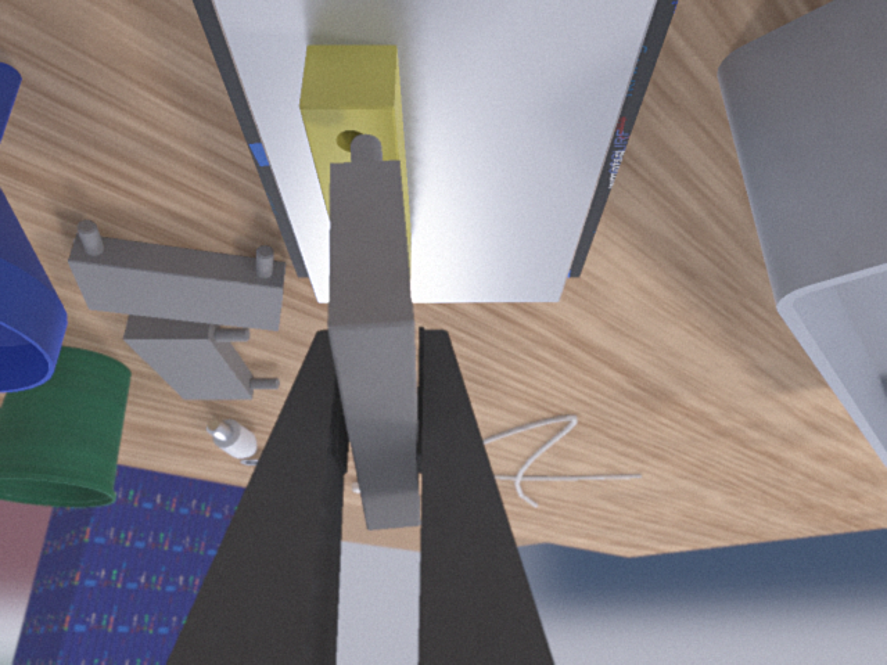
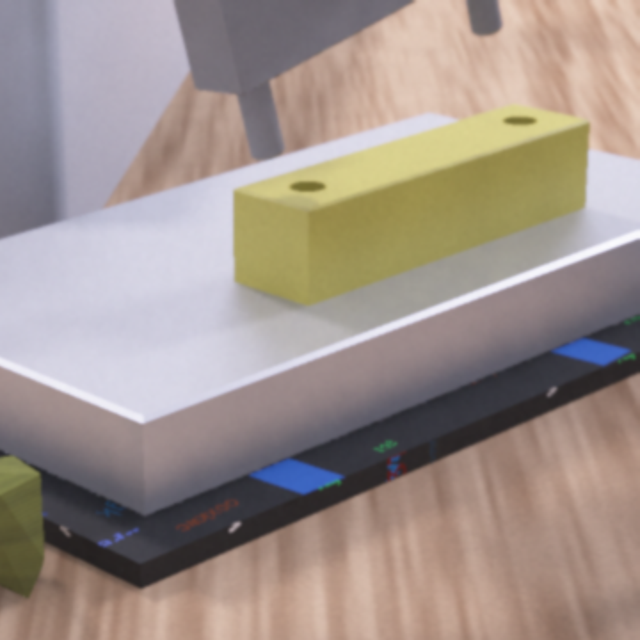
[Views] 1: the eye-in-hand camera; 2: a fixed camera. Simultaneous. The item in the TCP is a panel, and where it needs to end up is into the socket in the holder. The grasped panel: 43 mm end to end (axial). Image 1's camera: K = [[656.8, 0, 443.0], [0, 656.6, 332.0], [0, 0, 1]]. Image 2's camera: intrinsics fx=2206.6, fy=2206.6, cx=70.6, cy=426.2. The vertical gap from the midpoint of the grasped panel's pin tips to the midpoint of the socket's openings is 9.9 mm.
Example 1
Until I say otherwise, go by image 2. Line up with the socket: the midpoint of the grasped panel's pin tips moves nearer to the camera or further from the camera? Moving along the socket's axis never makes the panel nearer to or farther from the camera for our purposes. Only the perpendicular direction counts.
Further
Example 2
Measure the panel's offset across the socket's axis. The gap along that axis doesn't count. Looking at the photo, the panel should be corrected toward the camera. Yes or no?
No
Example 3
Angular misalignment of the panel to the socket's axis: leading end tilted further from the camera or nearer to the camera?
Further
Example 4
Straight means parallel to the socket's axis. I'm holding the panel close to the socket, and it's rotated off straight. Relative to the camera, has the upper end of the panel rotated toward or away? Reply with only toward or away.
toward
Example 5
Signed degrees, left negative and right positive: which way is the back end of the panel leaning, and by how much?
-12°
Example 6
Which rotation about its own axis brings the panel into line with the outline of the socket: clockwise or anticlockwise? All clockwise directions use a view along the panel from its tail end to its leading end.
Anticlockwise
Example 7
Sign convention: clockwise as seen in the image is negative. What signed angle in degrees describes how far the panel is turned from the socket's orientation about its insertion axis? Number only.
-2
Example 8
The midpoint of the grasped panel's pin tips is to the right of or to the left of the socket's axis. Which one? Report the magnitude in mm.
5.5 mm left
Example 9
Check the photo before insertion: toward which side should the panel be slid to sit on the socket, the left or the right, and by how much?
The right, 5.5 mm
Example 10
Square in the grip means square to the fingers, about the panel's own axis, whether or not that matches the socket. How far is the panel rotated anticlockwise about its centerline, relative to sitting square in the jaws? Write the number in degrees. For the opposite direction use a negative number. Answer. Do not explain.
-1
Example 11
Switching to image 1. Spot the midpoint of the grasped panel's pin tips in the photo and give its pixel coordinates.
[375, 250]
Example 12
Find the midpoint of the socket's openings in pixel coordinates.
[366, 224]
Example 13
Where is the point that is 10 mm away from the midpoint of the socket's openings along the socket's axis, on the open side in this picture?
[364, 266]
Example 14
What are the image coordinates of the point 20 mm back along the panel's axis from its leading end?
[379, 333]
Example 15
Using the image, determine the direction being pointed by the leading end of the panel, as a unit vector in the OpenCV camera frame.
[-0.10, -0.78, 0.62]
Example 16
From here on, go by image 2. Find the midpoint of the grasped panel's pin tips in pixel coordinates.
[382, 91]
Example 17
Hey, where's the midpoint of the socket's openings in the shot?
[418, 152]
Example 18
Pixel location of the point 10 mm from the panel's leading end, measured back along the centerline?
[368, 28]
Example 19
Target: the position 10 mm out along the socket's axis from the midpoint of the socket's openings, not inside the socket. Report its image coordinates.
[419, 87]
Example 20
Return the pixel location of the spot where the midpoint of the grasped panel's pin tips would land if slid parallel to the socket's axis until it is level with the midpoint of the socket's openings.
[381, 156]
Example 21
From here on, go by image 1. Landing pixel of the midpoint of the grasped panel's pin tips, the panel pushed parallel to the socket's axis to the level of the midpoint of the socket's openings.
[378, 208]
